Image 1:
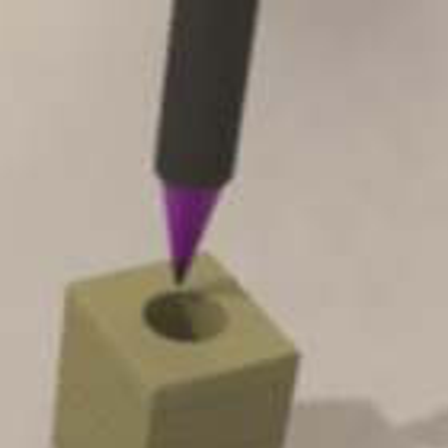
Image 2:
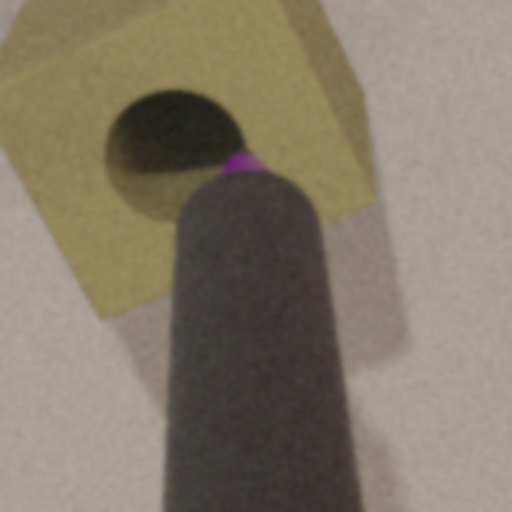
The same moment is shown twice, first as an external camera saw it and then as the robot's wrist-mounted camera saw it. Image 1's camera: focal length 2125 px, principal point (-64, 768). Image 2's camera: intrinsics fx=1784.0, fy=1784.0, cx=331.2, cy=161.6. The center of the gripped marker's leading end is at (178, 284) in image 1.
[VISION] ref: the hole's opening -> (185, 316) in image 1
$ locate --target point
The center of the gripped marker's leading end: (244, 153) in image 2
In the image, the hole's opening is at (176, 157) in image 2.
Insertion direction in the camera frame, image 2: [-0.02, -0.36, 0.93]
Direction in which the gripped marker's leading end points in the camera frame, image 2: [-0.06, -0.36, 0.93]
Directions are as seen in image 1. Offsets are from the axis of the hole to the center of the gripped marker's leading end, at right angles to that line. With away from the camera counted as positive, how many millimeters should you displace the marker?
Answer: -7.2 mm
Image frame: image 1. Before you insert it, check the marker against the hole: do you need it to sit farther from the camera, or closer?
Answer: Closer
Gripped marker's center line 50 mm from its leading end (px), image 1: (213, 18)
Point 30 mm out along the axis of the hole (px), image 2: (154, 272)
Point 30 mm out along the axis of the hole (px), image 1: (207, 167)
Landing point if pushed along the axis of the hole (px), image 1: (177, 291)
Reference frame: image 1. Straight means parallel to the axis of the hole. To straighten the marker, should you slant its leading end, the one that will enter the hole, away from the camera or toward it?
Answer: away
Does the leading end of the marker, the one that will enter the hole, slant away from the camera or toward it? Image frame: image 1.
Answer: toward
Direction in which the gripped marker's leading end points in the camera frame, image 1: [-0.03, 0.71, 0.70]
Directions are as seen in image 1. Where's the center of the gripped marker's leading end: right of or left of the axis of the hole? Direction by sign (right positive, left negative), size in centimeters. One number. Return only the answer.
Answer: -0.20
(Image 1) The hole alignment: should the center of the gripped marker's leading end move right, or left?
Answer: Right
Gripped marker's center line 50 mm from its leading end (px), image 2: (255, 371)
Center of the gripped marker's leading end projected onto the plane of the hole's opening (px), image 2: (244, 148)
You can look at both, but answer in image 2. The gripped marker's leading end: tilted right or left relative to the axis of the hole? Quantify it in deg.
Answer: Left, 3°
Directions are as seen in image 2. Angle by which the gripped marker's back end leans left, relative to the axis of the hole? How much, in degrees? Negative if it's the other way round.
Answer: -3
